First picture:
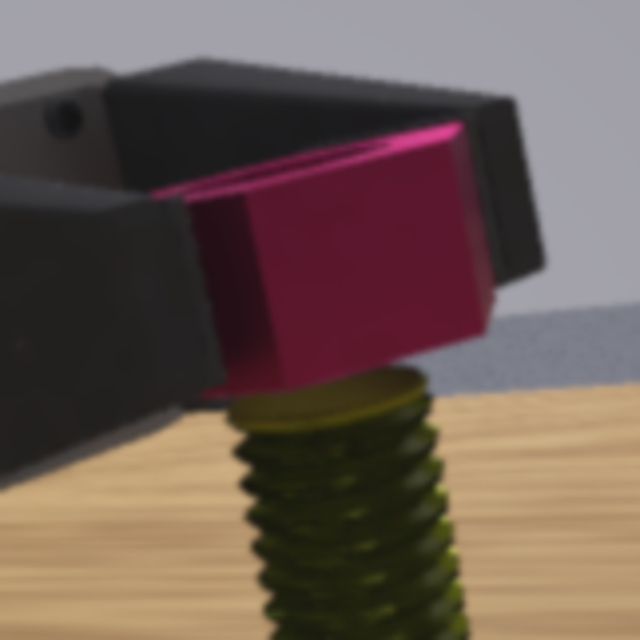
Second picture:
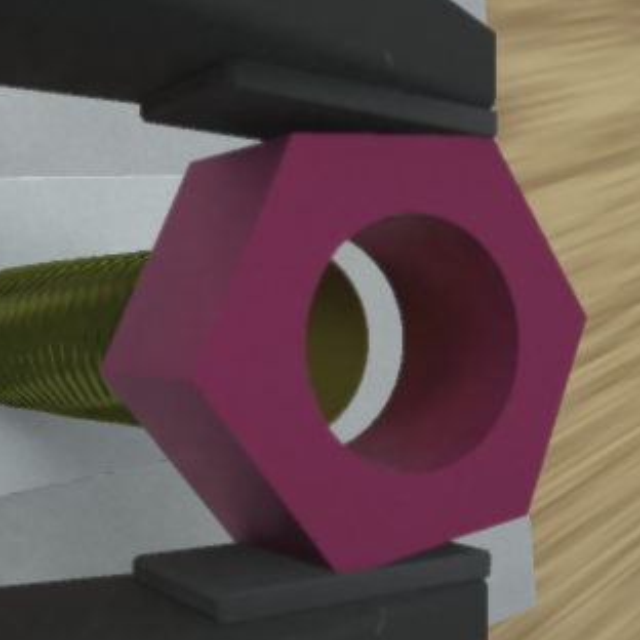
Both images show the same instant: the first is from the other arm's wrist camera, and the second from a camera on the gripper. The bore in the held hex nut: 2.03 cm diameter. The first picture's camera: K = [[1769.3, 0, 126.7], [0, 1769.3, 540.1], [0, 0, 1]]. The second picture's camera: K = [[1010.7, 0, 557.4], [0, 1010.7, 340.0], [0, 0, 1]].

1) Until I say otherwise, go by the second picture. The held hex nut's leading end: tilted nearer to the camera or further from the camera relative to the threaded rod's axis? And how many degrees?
further, 3°

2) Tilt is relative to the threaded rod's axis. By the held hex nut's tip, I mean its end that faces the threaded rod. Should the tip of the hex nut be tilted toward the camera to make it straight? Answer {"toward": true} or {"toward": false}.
{"toward": true}

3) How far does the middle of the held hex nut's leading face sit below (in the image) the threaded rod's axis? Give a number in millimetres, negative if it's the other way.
0
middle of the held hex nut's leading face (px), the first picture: (319, 351)
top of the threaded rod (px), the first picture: (325, 389)
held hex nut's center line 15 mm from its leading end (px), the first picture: (285, 191)
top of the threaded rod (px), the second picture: (287, 341)
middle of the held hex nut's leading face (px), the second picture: (309, 341)
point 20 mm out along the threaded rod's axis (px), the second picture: (424, 343)
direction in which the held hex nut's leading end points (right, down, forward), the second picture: [-0.69, -0.01, 0.72]
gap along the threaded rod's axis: 4 mm
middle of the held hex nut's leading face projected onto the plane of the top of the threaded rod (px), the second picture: (287, 341)
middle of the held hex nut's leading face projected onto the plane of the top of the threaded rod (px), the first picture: (325, 389)
